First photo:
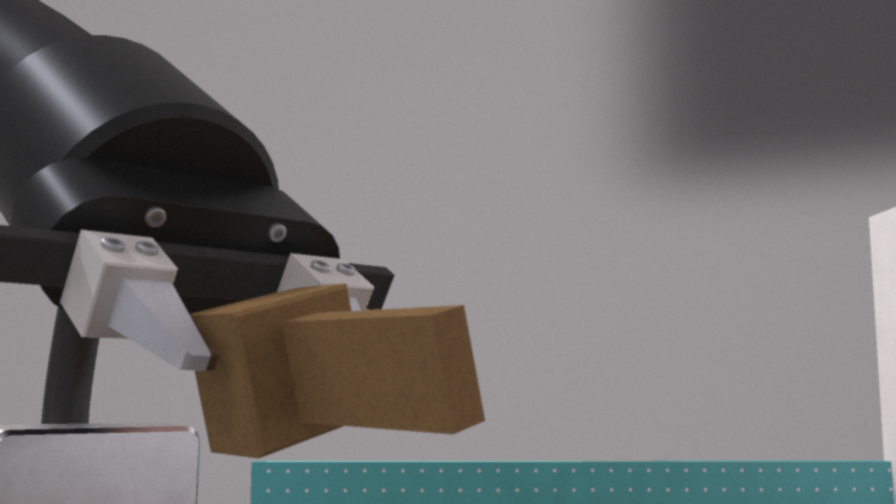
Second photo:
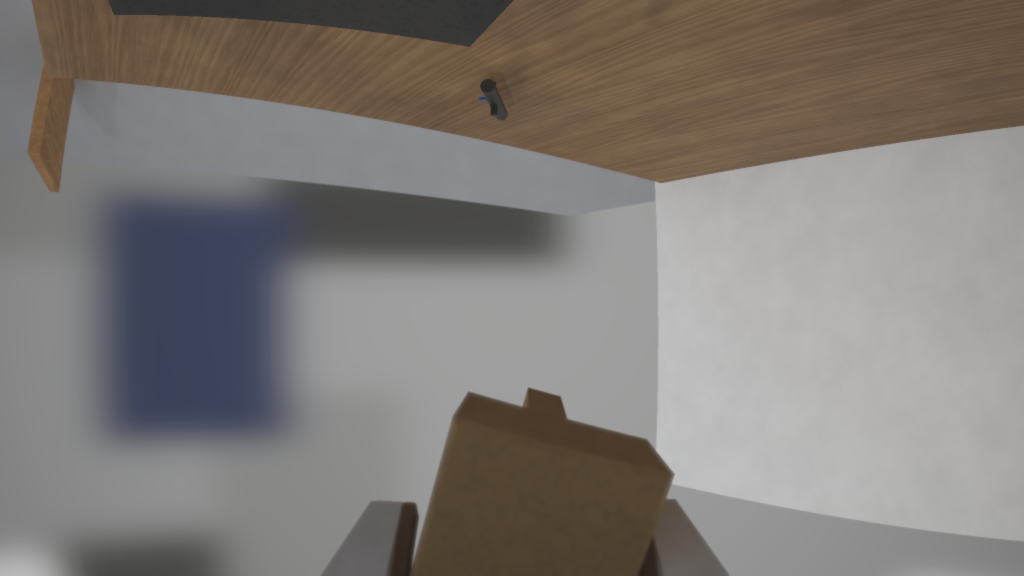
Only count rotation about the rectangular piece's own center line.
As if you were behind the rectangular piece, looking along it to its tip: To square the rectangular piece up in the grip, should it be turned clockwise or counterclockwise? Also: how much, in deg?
counterclockwise, 15.9 deg
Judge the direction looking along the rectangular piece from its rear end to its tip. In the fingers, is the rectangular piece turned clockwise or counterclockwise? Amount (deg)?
clockwise, 15.9 deg
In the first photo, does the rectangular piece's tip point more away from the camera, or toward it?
toward
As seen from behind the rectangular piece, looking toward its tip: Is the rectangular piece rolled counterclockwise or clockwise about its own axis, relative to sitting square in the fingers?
clockwise
